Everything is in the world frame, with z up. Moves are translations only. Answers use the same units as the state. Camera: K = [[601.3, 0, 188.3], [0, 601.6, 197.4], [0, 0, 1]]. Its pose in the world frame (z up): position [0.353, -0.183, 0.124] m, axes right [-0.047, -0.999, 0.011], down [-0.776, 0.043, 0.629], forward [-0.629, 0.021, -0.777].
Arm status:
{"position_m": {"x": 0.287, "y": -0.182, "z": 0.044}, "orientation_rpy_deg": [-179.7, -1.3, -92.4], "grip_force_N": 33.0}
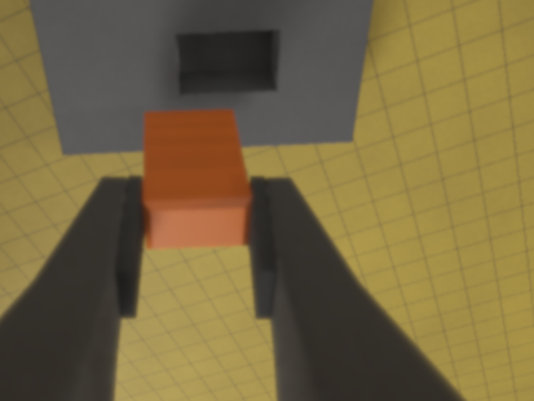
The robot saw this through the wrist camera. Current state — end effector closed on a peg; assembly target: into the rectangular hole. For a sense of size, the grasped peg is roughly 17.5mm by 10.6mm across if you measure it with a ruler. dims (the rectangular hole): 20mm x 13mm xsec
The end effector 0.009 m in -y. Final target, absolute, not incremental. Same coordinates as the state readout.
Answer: {"x": 0.287, "y": -0.191, "z": 0.044}
